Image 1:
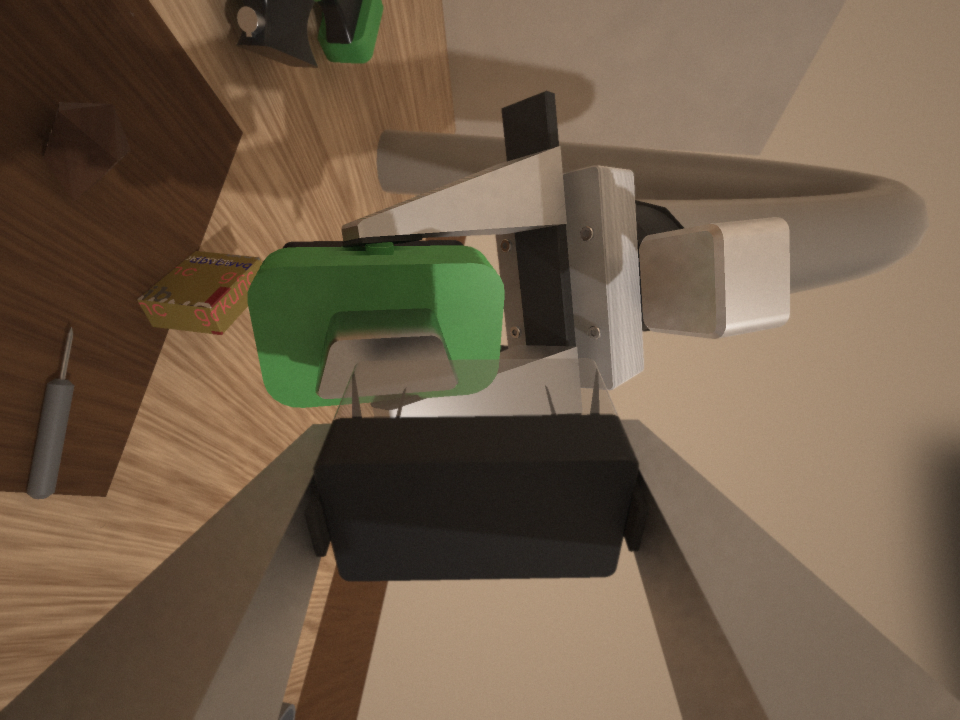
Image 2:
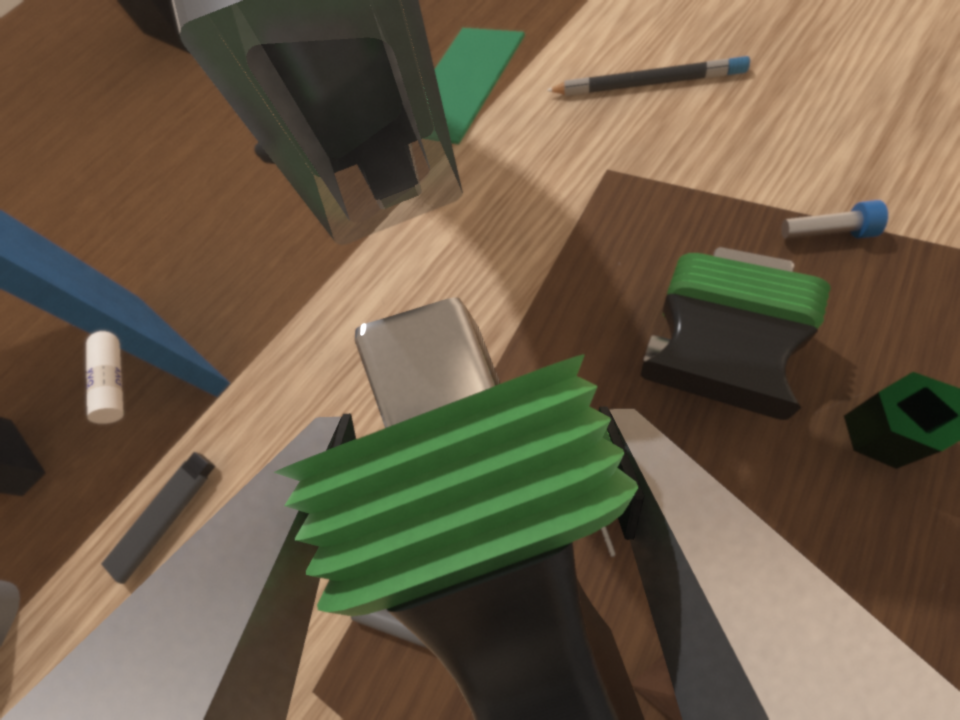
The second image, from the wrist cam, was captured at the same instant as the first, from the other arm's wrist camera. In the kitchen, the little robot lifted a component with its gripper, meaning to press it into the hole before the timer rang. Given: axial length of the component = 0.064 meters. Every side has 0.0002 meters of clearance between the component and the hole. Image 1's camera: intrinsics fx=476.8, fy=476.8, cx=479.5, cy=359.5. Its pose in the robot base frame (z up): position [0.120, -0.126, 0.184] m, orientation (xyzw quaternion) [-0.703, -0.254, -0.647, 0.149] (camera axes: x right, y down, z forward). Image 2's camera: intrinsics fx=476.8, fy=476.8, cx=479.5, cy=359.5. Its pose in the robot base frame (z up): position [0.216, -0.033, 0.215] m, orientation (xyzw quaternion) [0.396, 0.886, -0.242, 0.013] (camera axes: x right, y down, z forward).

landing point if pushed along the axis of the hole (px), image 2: [388, 222]
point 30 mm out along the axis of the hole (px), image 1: [475, 337]
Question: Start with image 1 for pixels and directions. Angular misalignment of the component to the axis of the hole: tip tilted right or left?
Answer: right
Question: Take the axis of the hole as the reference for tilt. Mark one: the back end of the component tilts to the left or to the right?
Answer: left
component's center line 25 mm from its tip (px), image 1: [383, 319]
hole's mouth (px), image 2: [361, 138]
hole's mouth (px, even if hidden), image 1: [476, 416]
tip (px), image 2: [426, 326]
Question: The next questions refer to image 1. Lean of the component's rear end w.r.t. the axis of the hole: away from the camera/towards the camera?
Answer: away
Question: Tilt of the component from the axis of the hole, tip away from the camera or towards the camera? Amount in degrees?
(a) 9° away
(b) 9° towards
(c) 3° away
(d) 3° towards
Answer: d
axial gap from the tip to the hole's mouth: 20.6 mm
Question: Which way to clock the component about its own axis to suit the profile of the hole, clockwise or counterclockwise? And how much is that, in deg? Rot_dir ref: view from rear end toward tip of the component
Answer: 3° clockwise
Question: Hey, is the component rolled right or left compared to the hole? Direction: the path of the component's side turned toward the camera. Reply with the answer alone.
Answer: right
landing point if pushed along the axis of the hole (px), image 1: [371, 427]
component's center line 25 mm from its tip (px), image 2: [482, 477]
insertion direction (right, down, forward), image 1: [0.01, 0.51, -0.86]
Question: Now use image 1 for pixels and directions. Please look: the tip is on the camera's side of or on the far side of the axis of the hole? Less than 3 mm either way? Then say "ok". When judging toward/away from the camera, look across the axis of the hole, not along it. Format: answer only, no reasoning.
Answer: far side
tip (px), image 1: [388, 367]
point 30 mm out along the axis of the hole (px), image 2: [433, 333]
